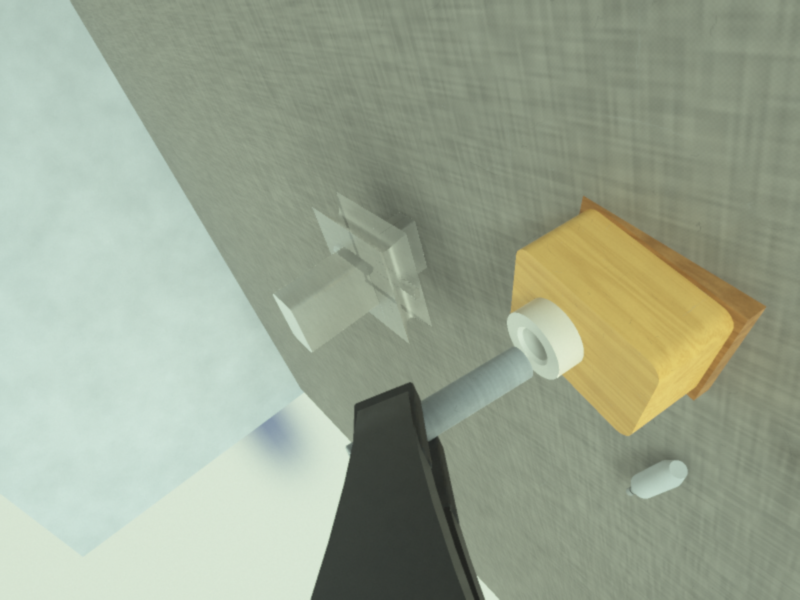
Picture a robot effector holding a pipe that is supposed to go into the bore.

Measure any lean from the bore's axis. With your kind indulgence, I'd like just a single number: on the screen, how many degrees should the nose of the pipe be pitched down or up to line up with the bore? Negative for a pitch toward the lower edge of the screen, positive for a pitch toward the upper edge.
+2°
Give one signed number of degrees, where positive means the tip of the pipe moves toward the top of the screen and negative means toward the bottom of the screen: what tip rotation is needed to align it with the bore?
2
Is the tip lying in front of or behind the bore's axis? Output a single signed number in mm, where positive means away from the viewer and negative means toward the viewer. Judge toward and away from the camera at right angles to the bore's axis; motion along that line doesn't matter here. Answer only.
-5.7
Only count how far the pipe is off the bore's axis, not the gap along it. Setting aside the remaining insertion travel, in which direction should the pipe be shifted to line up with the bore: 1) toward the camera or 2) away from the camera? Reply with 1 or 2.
2
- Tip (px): (521, 362)
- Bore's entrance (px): (532, 346)
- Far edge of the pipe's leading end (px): (515, 365)
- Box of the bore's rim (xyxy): [519, 329, 545, 362]
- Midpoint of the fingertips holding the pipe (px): (399, 427)
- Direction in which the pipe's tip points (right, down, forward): [0.85, -0.46, 0.26]
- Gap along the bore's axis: 7.9 mm
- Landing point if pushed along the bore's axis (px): (543, 347)
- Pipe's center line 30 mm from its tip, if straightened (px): (433, 419)
